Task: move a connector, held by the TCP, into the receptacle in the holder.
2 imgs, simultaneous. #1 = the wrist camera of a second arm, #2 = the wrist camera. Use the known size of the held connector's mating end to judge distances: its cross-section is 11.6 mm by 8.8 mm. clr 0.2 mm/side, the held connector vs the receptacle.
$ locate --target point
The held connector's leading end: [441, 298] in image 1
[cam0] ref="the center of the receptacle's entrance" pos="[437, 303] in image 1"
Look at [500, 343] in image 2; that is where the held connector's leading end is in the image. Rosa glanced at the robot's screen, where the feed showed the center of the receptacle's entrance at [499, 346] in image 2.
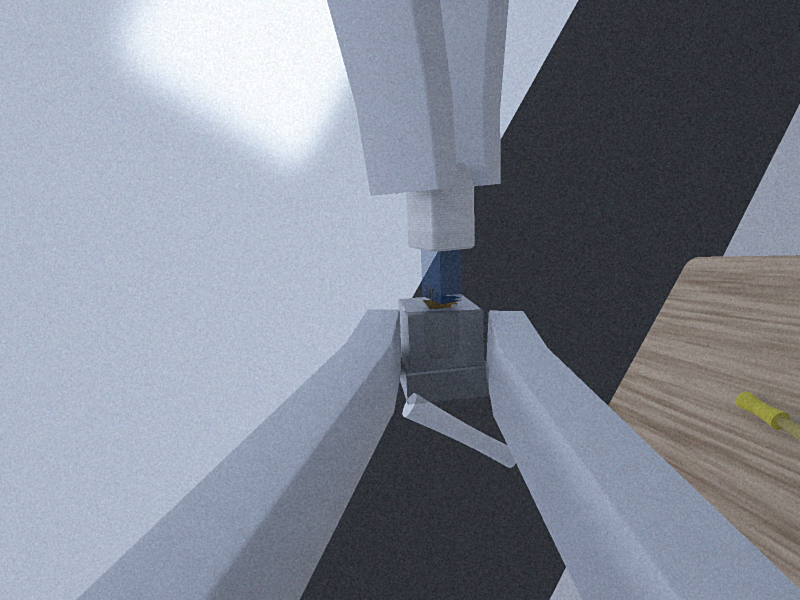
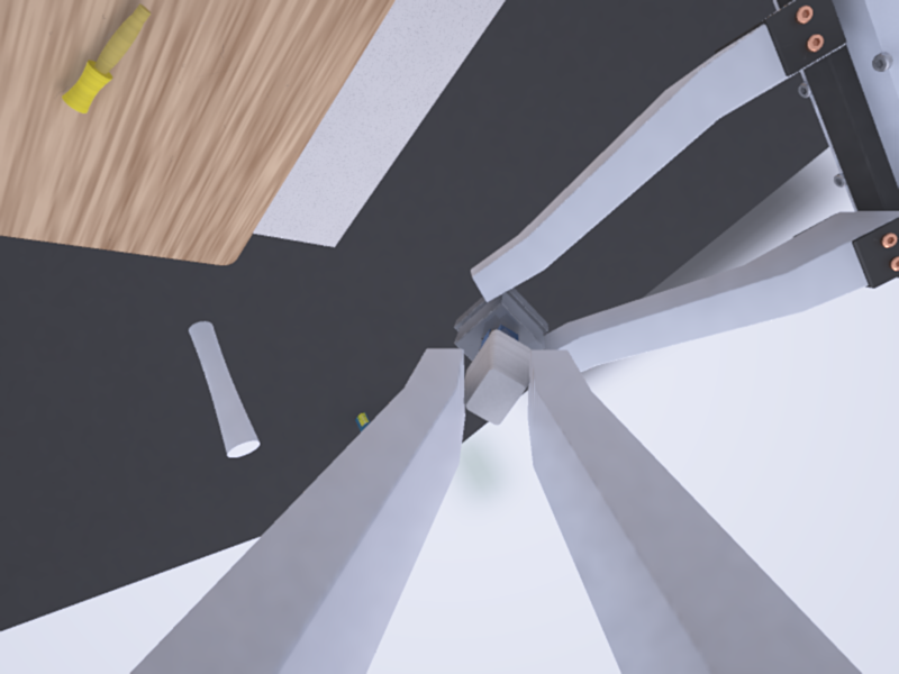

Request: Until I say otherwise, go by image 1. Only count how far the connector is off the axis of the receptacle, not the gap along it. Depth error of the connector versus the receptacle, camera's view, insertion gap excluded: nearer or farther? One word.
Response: nearer

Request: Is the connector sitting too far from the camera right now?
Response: No

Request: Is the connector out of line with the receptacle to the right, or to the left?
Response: right

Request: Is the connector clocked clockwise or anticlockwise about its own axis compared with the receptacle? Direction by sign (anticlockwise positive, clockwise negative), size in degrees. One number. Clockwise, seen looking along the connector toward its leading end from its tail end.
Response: 16
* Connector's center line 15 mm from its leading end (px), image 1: [440, 247]
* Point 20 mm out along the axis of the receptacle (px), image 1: [434, 235]
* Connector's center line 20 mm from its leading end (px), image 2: [497, 368]
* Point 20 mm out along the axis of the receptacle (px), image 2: [496, 372]
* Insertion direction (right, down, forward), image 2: [0.14, -0.35, 0.93]
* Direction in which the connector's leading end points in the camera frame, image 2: [0.14, -0.34, 0.93]
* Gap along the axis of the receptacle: 1.7 mm
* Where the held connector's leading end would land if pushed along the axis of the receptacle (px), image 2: [500, 341]
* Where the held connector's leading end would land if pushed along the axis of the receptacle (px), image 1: [441, 304]
